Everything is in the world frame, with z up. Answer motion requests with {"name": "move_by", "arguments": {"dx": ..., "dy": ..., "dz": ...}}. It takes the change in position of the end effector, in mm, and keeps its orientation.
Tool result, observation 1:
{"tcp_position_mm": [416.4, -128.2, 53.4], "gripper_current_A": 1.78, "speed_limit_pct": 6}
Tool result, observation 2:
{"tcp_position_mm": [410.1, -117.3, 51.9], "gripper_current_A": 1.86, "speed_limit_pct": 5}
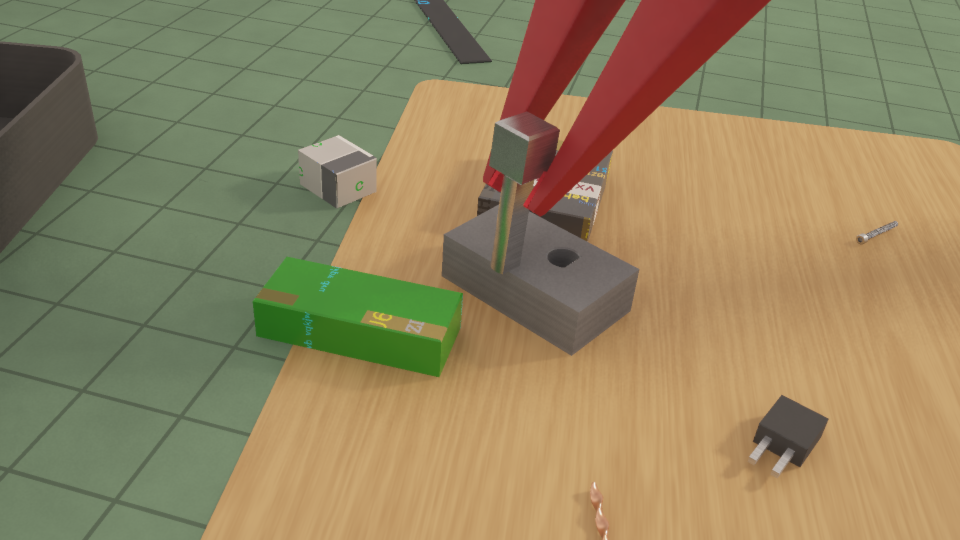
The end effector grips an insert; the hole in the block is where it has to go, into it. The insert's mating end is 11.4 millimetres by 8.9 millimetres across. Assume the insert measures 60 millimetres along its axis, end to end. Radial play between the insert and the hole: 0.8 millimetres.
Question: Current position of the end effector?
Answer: [410.1, -117.3, 51.9]
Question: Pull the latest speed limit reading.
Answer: 5%
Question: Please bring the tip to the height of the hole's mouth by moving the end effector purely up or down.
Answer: {"name": "move_by", "arguments": {"dx": 0.0, "dy": 0.0, "dz": -0.4}}
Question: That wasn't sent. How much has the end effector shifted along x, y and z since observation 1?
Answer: [-6.3, 10.9, -1.5]
